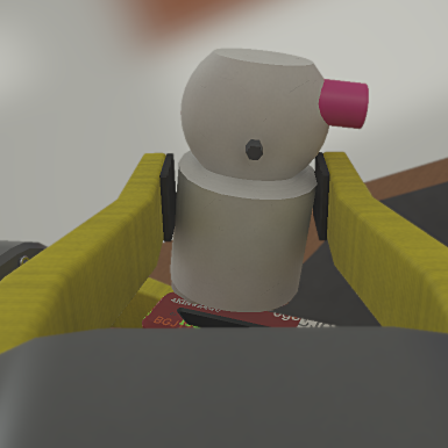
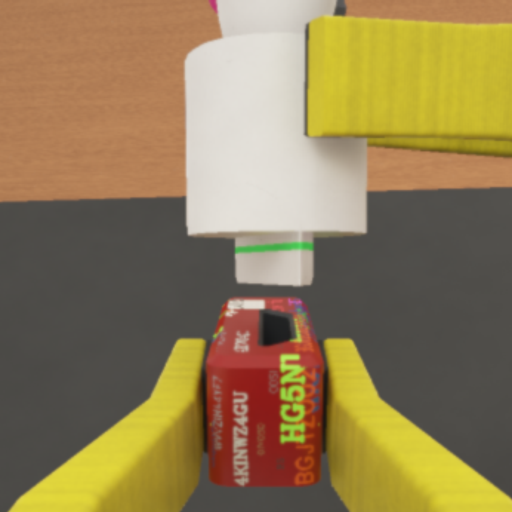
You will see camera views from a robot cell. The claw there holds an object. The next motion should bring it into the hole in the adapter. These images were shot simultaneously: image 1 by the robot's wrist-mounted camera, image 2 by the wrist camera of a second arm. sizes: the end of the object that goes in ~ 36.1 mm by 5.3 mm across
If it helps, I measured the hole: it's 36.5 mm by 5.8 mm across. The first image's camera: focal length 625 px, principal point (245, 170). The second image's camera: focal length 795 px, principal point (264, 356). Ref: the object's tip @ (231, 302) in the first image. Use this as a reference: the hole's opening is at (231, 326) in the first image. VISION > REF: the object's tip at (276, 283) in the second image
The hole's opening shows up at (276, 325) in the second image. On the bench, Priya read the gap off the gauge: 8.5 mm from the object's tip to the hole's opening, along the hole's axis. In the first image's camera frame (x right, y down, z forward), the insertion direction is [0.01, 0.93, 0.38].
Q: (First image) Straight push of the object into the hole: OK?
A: No. Tilt the object's rear end 7° left and 3° farther from the camera, pivoting on its tip. Twist it 21° clockwise, as seen from its rear end. Then push it straight in.
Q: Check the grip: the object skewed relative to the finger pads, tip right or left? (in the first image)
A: Left
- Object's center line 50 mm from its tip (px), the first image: (251, 146)
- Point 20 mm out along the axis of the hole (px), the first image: (230, 268)
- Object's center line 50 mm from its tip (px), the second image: (275, 25)
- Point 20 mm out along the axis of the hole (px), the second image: (277, 226)
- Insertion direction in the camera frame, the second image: [0.00, 0.97, 0.24]
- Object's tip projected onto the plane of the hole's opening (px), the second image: (276, 325)
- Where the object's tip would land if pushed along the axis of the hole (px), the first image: (231, 326)
